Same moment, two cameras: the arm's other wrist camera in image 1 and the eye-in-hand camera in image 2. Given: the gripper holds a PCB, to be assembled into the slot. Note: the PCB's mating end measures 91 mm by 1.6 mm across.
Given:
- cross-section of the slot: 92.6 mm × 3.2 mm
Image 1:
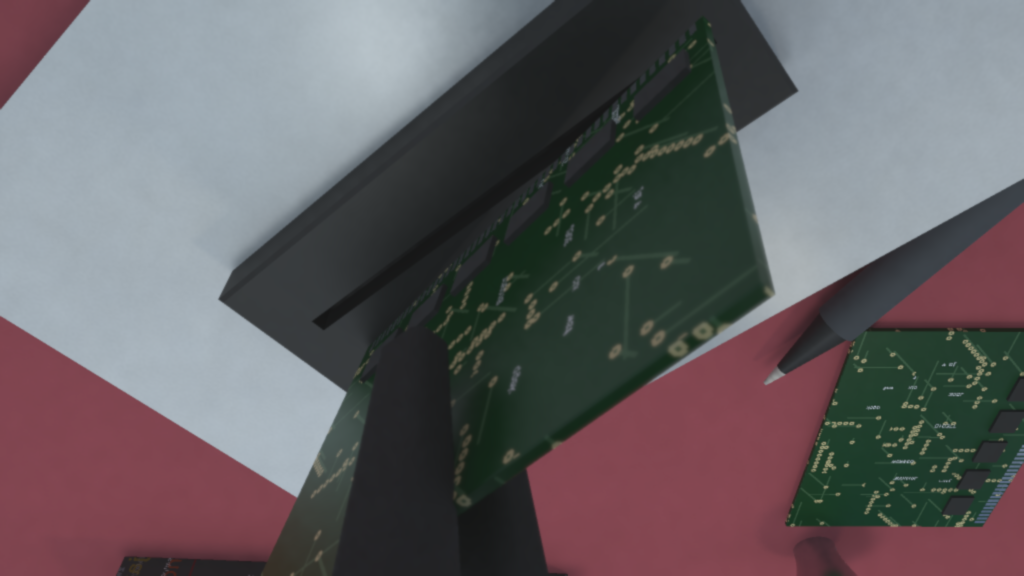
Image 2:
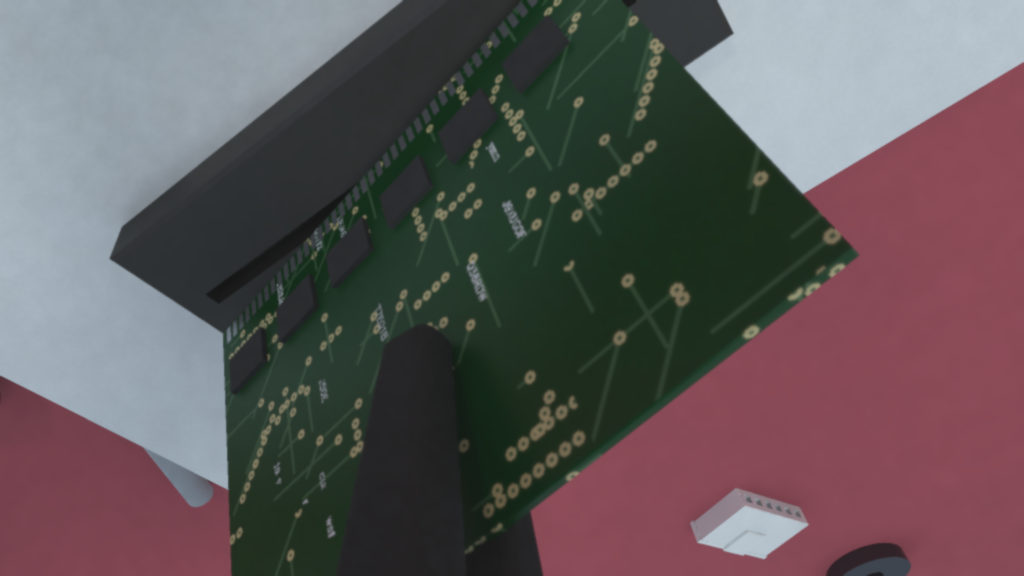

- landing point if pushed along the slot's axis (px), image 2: (378, 157)

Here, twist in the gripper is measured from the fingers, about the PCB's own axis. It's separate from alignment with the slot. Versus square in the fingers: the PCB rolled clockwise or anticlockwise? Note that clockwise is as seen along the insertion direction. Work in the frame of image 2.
anticlockwise
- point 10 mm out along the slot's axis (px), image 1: (486, 230)
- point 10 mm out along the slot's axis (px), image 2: (403, 194)
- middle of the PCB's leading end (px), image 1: (509, 212)
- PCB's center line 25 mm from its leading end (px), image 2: (407, 262)
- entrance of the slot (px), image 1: (488, 200)
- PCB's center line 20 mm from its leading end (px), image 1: (490, 275)
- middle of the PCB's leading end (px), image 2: (378, 165)

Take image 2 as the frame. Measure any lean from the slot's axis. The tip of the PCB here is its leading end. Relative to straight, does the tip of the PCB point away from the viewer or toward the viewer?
toward

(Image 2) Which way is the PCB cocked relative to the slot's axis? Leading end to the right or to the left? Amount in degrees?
left, 8°

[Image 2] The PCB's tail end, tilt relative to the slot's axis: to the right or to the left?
right
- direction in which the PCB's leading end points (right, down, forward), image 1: [0.14, -0.57, 0.81]

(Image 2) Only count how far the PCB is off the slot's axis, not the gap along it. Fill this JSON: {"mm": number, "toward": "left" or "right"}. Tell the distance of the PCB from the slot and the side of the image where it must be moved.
{"mm": 3.8, "toward": "right"}

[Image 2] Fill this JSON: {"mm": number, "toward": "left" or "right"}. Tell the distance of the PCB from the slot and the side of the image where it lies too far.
{"mm": 3.8, "toward": "left"}
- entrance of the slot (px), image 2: (400, 161)
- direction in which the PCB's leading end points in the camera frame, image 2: [-0.29, -0.67, 0.68]

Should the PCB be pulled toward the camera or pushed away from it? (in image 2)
pushed

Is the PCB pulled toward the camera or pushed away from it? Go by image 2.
pulled

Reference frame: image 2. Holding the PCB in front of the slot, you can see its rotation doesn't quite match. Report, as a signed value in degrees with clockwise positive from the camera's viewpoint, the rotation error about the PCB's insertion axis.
-10 degrees

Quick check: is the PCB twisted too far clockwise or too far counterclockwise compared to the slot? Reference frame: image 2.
counterclockwise
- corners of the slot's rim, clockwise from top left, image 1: (313, 319), (702, 30), (713, 46), (326, 328)
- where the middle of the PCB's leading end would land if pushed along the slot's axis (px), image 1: (509, 204)
